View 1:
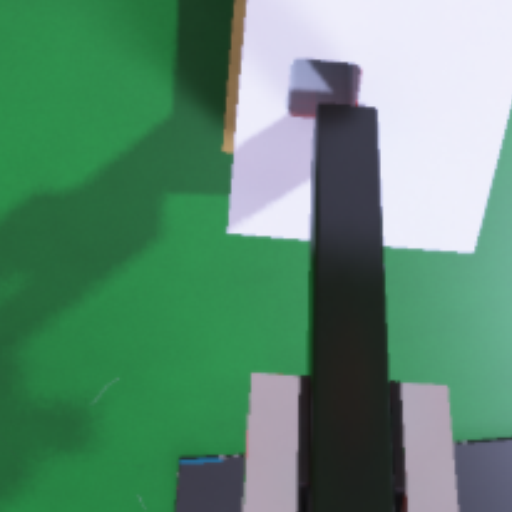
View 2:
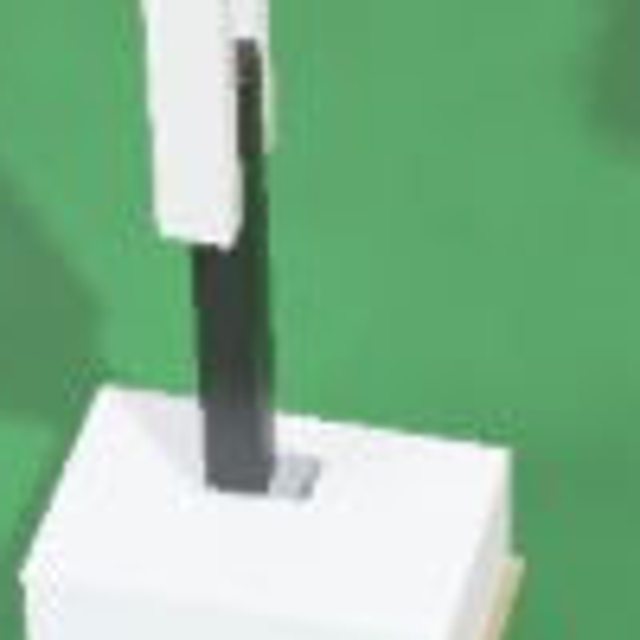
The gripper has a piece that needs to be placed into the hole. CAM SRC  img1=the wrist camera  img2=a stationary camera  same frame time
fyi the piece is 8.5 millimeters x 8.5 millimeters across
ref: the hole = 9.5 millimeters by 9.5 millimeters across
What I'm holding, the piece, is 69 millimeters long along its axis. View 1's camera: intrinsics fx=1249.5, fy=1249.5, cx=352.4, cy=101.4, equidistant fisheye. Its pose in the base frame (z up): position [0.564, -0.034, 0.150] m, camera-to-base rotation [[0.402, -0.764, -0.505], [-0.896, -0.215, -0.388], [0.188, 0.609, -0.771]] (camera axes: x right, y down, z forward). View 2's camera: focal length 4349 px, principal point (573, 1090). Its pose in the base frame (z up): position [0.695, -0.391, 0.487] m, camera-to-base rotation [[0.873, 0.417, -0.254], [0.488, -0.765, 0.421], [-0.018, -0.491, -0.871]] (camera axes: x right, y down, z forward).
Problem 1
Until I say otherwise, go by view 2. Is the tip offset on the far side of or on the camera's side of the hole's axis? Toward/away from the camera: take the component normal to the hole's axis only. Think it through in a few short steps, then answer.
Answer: View 2: tip at (242, 475), hole at (282, 474)
View 1: tip at (344, 126), hole at (323, 90)
Let g be the gap along the axis, d the offset away from view 2's camera, and s the offset to the right in view 2
s ≈ -5.4 mm
In view 2 it looks 0.0 mm out along the axis: 0.74 g + 0.68 d = 0.0
In view 1 it looks 3.0 mm across the axis (right is positive): -0.98 d - 0.19 s = 3.0
Solving: g = 1.9 mm, d = -2.0 mm
=> camera's side
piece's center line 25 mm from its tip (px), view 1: (345, 251)
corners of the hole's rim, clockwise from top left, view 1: (292, 58), (361, 65), (352, 120), (285, 114)
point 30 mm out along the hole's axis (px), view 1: (321, 239)
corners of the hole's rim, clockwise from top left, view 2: (257, 445), (324, 456), (307, 503), (239, 491)
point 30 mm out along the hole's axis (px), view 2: (274, 302)
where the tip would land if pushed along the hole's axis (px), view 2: (242, 485)
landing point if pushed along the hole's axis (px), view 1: (344, 118)
